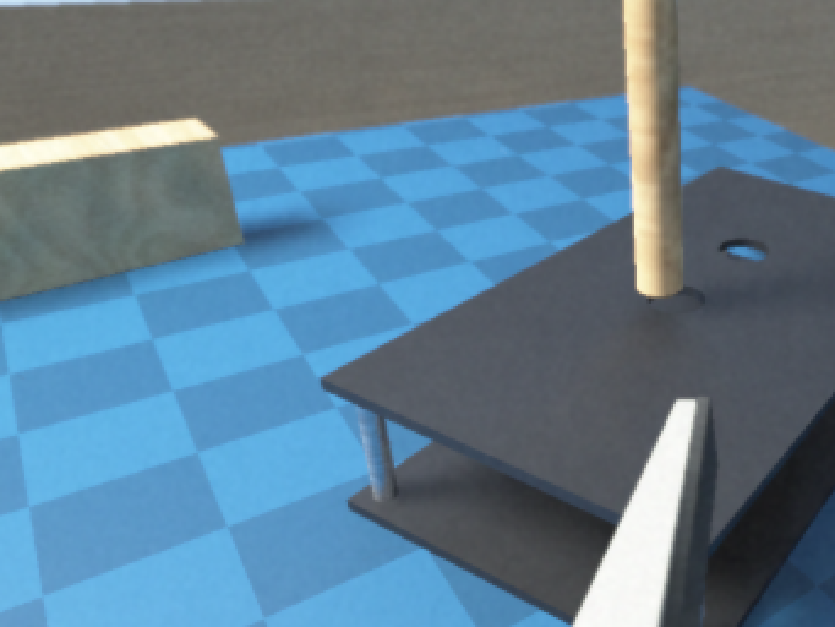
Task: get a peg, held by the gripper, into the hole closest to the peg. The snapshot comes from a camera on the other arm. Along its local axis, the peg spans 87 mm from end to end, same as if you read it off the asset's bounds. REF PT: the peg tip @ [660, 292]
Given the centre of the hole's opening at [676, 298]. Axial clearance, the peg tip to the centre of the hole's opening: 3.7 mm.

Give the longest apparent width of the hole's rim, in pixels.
58 px
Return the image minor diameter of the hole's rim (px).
28 px
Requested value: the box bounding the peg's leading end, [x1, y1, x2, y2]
[644, 285, 676, 299]
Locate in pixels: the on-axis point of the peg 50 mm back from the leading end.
[653, 85]
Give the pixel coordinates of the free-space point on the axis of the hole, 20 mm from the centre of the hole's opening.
[678, 225]
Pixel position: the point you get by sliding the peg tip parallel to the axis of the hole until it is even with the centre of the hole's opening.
[660, 305]
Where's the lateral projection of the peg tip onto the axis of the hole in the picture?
[676, 286]
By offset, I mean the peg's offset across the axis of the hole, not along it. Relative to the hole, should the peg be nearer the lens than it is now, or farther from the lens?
Farther
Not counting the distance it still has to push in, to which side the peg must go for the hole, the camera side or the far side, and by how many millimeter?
To the far side, 3.2 mm.
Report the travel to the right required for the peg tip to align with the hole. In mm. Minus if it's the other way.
+3.9
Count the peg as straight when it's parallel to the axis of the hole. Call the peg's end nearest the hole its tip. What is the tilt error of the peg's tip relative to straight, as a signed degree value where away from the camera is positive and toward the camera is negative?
-3°
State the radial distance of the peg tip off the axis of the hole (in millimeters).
5.1 mm
